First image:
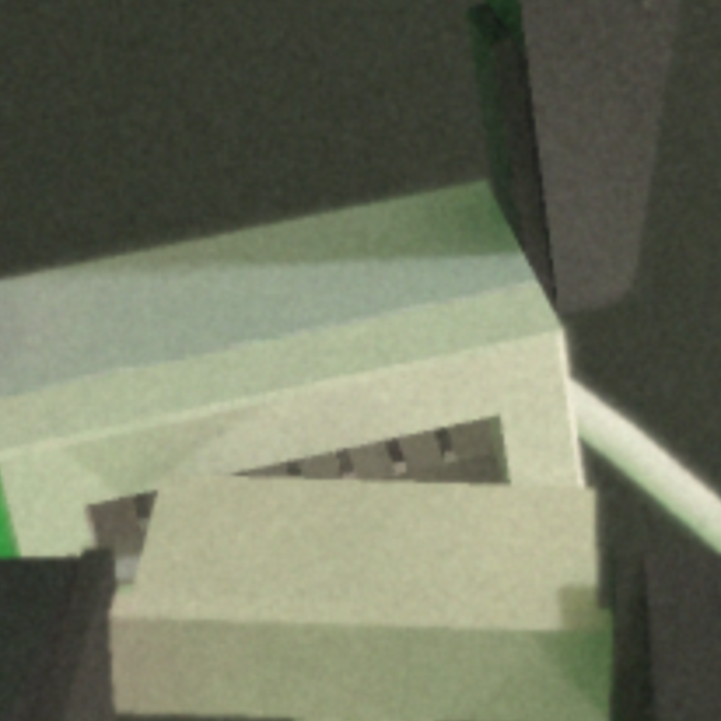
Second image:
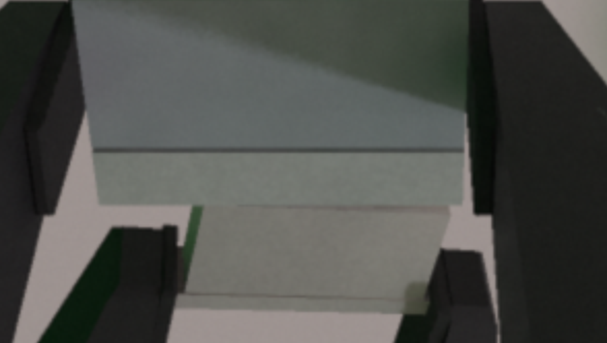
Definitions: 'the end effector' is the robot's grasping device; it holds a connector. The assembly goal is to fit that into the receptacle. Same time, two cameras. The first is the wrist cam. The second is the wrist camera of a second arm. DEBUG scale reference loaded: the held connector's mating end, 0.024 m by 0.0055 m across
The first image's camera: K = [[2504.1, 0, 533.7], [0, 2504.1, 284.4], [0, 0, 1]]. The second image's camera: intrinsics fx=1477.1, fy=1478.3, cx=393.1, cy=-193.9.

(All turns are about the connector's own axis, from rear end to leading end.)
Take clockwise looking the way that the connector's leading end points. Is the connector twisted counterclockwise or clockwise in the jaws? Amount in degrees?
2° clockwise
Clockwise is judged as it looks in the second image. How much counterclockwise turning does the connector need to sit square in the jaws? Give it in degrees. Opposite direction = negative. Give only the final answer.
-2
